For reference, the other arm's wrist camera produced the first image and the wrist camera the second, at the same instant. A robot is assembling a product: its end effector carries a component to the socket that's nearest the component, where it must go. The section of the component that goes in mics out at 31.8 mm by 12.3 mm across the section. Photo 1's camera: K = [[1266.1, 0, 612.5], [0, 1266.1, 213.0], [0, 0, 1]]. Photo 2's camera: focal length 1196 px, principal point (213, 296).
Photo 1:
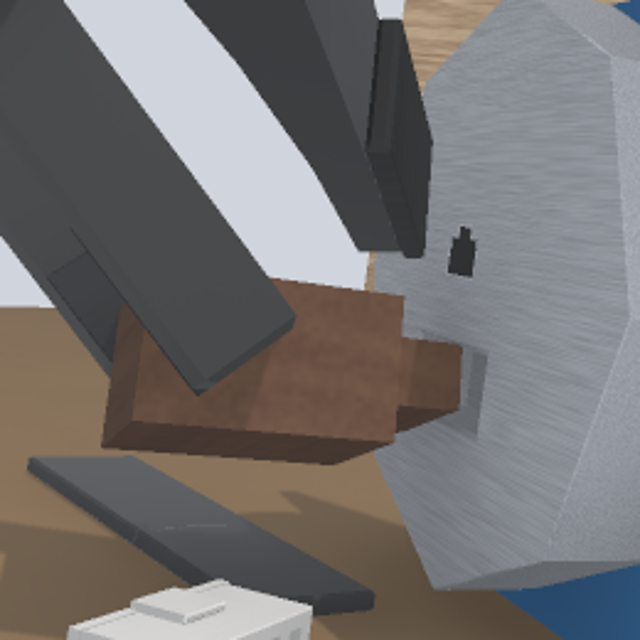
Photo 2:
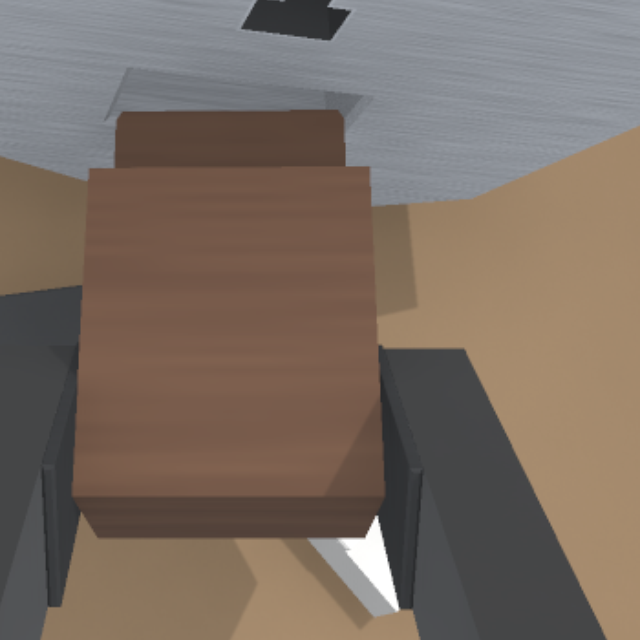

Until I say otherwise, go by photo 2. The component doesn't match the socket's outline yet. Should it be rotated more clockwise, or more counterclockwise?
It should be rotated more clockwise.

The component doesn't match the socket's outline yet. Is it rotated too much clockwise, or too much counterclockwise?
It's rotated too much counterclockwise.

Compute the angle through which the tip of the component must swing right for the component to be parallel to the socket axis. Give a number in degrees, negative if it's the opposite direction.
-2

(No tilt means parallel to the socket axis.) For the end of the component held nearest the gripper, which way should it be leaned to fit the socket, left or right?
right

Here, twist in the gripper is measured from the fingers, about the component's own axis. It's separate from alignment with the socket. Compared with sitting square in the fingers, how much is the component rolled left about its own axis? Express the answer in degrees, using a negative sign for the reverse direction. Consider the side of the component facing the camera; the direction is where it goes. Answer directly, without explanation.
2

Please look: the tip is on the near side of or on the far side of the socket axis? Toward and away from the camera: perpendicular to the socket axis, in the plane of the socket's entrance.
far side

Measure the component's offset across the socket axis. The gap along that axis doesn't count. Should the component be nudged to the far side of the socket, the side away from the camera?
No

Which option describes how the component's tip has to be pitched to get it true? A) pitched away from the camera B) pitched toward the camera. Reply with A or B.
B
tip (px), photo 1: (431, 391)
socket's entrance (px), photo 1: (444, 380)
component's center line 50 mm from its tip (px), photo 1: (162, 363)
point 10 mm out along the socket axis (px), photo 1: (396, 377)
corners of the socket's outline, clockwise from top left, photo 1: (418, 333), (485, 355), (474, 434), (408, 403)
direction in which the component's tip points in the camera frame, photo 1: [0.88, 0.16, 0.45]
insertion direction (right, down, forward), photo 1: [0.86, 0.13, 0.50]
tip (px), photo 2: (230, 131)
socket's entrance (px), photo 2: (237, 110)
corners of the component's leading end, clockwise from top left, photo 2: (122, 111), (337, 109), (332, 150), (130, 151)
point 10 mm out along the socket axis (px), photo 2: (240, 173)
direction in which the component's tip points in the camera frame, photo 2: [0.01, -0.93, 0.38]
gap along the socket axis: 2.2 mm
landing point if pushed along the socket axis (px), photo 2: (229, 117)
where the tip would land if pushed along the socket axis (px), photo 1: (442, 392)
